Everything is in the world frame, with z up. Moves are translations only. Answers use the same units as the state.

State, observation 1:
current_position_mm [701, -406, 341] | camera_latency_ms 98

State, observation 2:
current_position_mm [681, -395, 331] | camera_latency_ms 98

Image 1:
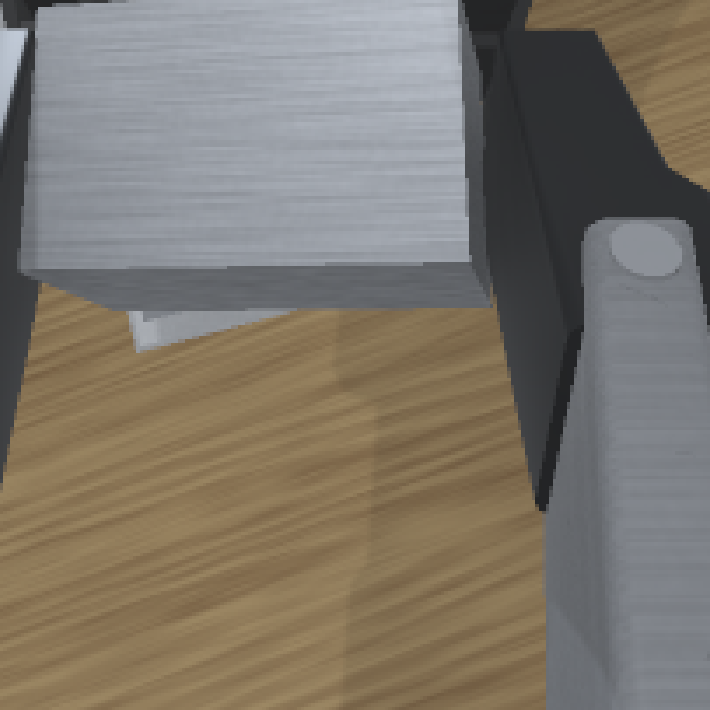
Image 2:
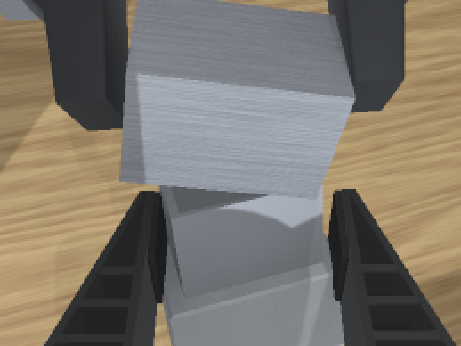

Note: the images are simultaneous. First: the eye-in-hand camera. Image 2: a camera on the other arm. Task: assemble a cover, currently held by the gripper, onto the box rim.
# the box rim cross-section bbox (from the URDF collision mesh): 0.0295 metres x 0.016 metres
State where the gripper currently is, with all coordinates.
[681, -395, 331]
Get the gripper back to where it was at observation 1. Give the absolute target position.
[701, -406, 341]
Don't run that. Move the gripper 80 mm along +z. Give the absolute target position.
[681, -395, 411]
